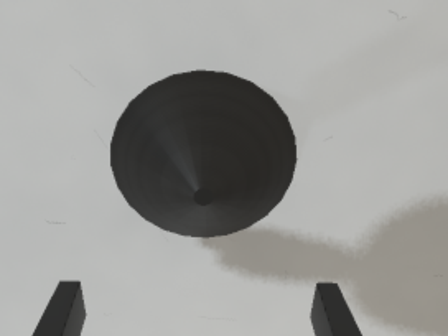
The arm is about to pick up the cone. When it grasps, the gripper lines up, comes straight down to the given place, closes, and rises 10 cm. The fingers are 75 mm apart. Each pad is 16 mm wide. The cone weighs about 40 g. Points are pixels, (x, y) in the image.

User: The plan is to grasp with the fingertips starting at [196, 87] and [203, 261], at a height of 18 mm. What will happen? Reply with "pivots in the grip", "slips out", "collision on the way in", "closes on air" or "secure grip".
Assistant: slips out
